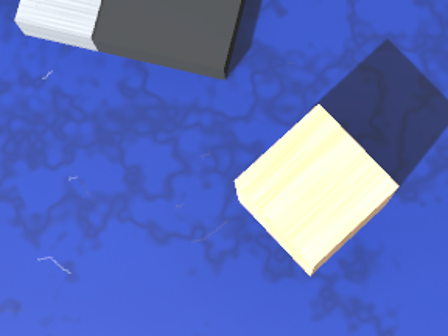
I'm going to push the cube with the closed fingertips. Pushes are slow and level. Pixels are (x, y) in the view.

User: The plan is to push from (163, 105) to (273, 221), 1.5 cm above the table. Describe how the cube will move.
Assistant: It slides, and turns counterclockwise by about 45° (seen from above).
